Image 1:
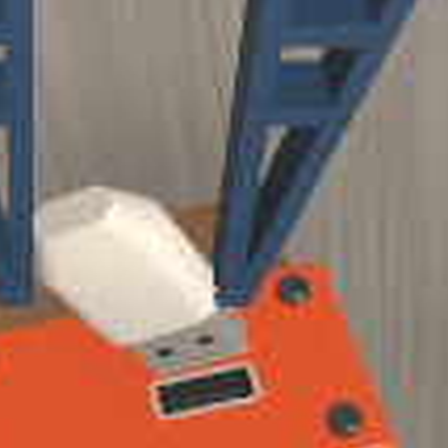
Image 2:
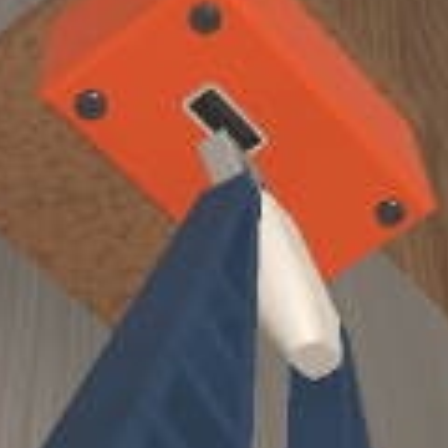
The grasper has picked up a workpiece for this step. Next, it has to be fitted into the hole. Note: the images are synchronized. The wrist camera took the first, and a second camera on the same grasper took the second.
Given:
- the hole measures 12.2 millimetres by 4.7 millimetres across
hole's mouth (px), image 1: (205, 391)
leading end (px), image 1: (202, 350)
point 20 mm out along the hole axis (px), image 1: (198, 295)
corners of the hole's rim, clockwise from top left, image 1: (154, 386), (246, 366), (256, 395), (163, 416)
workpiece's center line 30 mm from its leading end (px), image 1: (89, 232)
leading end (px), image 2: (227, 155)
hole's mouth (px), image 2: (225, 122)
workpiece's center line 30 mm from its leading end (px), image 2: (303, 331)
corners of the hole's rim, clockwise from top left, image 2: (186, 105), (211, 86), (263, 140), (239, 157)
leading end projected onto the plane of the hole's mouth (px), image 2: (225, 122)
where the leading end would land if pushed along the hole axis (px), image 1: (205, 391)
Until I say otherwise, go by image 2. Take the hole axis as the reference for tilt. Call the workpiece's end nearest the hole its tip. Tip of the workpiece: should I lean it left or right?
Right.
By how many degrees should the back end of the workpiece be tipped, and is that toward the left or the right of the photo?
15°, toward the left.
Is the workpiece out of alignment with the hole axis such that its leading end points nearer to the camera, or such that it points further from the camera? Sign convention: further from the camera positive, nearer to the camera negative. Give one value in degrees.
-18
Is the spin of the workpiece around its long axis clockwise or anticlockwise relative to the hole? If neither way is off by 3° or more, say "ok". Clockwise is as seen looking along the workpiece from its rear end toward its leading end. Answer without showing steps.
clockwise
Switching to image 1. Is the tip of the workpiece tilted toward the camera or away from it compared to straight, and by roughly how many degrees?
Away from the camera, 7°
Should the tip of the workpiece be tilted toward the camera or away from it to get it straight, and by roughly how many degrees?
Toward the camera, 7°
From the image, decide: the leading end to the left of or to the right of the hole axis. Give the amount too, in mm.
0.0 mm
